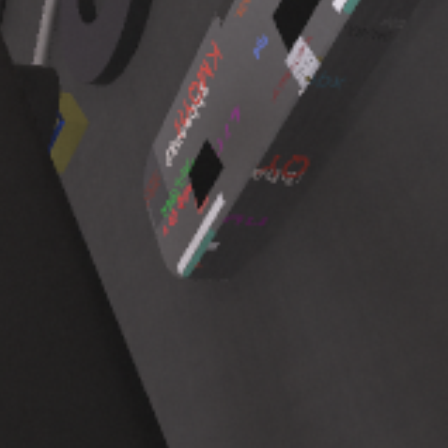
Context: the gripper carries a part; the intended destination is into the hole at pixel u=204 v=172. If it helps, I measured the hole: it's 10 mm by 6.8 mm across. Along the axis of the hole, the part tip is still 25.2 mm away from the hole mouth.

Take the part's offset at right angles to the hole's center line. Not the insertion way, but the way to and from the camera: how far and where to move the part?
10.9 mm farther from the camera

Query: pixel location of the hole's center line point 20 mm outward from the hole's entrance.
[78, 161]

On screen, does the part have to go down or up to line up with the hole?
Down

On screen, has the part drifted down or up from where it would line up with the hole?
Up

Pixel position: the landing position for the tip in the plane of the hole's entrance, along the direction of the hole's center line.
[243, 147]

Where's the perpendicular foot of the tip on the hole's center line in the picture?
[44, 158]

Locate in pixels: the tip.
[69, 130]

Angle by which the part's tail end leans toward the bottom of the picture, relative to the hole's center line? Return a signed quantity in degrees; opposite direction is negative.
3

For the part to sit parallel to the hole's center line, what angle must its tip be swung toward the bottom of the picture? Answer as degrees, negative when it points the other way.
3

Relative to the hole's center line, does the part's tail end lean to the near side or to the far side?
Near side

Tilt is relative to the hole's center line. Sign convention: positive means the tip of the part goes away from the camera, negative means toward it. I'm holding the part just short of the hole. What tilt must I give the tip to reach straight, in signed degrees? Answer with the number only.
-10
